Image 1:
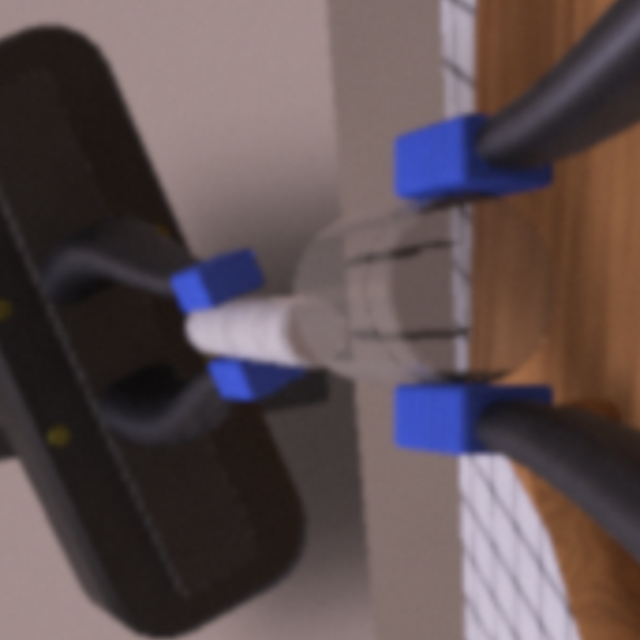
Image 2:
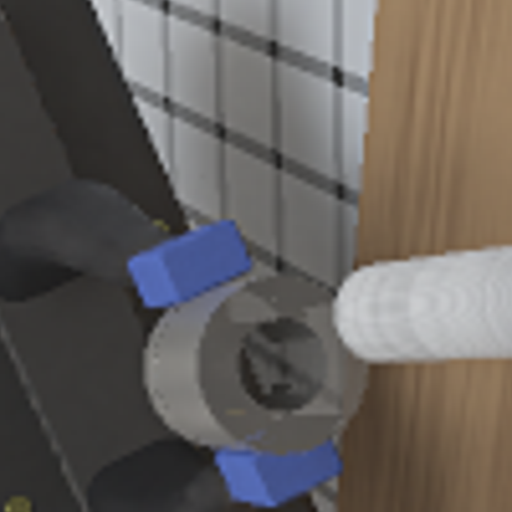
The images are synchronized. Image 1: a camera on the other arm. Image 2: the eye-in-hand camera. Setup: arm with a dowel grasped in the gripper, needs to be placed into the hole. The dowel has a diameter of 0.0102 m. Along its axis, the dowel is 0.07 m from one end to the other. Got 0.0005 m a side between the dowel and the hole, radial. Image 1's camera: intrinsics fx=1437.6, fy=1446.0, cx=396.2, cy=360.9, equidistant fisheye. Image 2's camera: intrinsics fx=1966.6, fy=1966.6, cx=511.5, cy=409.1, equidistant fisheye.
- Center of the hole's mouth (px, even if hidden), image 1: [371, 297]
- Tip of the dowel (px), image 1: [315, 332]
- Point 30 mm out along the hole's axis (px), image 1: [288, 305]
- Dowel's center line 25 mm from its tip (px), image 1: [271, 329]
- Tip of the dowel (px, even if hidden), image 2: [376, 313]
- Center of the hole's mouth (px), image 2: [283, 365]
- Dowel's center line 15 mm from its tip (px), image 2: [440, 307]
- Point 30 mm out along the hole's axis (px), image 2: [365, 362]
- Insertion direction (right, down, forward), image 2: [-0.39, -0.01, 0.92]
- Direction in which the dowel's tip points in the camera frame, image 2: [-0.48, -0.01, 0.88]
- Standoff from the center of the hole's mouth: 28.7 mm
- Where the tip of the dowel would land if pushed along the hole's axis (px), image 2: [296, 322]
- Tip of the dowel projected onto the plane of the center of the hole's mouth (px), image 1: [397, 328]

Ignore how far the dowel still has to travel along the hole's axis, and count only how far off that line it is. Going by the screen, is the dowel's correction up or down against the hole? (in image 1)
The correction is up on the screen.

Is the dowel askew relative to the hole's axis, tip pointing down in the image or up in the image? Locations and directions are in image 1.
Down

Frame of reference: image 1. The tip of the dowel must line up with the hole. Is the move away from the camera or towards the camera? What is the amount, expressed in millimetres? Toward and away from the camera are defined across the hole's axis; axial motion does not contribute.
3.3 mm towards

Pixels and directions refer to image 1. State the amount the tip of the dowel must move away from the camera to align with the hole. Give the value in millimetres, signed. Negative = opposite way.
-3.3

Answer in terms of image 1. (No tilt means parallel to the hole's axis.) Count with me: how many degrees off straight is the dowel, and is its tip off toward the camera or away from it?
5.1 degrees, toward the camera.

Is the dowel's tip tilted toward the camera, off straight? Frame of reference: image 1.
Yes.

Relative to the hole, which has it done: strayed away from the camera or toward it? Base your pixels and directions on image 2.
away

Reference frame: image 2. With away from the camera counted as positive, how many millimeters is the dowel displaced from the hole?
2.0 mm
